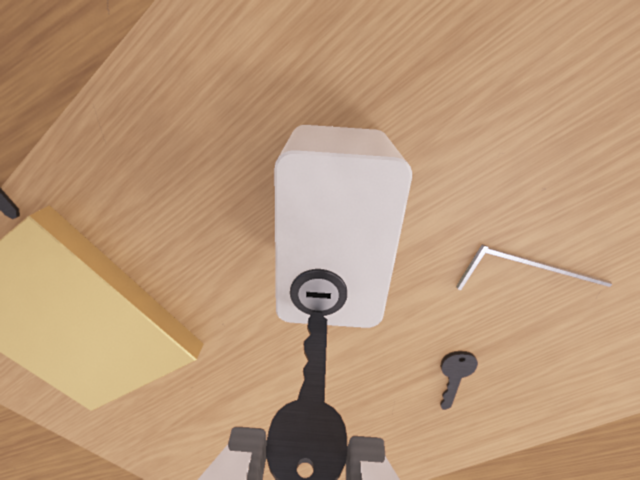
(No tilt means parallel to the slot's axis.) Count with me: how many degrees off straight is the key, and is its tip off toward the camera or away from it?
7 degrees, toward the camera.
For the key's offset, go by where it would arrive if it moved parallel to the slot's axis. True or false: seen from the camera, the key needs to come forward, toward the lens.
True
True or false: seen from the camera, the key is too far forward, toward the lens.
False
